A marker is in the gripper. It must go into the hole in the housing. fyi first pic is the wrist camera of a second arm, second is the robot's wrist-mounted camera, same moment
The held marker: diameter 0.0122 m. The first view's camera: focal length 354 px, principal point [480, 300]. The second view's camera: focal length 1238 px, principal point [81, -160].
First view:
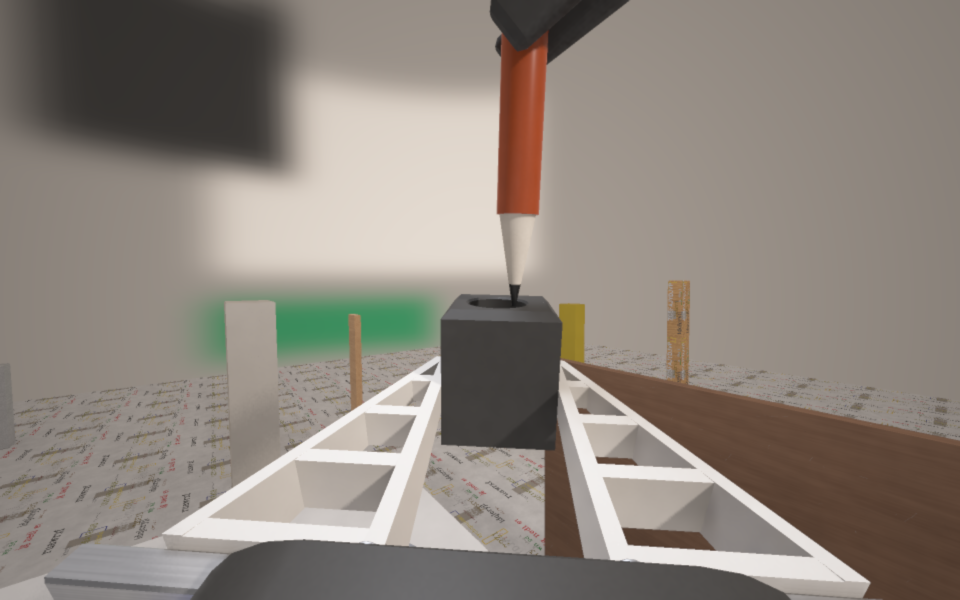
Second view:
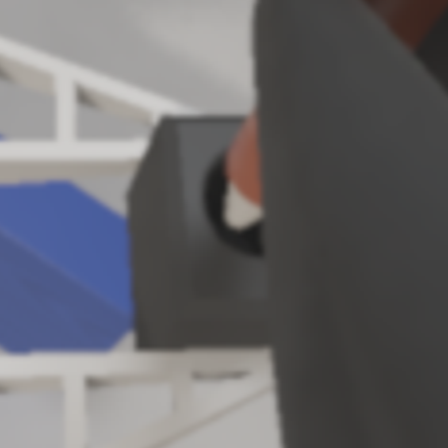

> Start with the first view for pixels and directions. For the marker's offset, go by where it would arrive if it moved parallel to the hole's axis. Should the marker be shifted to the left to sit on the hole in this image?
Yes
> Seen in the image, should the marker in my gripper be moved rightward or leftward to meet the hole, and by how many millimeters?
Leftward, 5 mm
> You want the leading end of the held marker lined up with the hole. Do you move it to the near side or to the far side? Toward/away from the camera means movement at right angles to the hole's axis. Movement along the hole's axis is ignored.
Far side
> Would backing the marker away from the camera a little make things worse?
No
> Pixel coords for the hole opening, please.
[497, 302]
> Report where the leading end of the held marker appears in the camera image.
[513, 305]
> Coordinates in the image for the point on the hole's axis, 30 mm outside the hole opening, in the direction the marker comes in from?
[499, 205]
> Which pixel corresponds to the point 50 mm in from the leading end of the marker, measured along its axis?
[521, 127]
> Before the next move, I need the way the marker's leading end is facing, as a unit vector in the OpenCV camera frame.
[-0.02, 0.98, 0.19]
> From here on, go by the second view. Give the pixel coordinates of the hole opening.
[260, 199]
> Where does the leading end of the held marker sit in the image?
[228, 229]
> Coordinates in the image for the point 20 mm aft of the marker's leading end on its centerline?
[257, 185]
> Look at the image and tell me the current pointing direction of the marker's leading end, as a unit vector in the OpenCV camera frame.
[-0.12, 0.58, 0.81]
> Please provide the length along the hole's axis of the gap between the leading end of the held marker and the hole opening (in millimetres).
0 mm
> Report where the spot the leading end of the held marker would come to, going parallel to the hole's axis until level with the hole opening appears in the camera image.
[228, 229]
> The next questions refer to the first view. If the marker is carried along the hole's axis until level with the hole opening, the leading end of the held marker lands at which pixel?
[513, 306]
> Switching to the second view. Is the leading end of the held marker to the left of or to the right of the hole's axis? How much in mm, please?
Left, 6 mm
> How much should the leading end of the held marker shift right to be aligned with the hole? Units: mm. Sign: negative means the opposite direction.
+6
